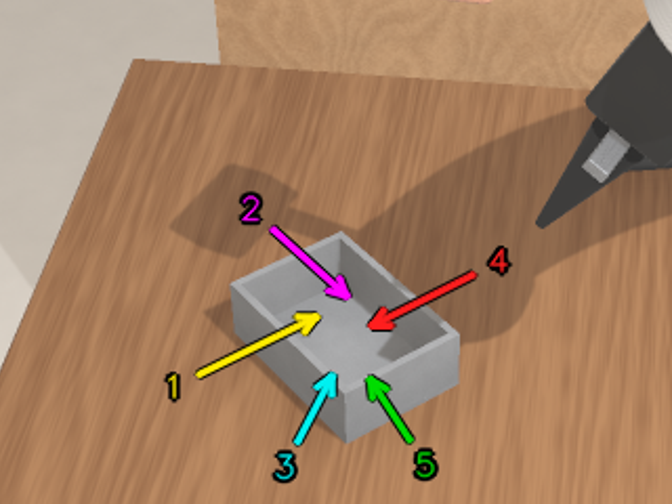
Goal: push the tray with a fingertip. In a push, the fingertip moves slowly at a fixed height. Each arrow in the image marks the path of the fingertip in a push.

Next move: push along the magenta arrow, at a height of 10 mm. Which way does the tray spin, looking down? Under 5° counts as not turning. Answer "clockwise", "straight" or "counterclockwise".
clockwise
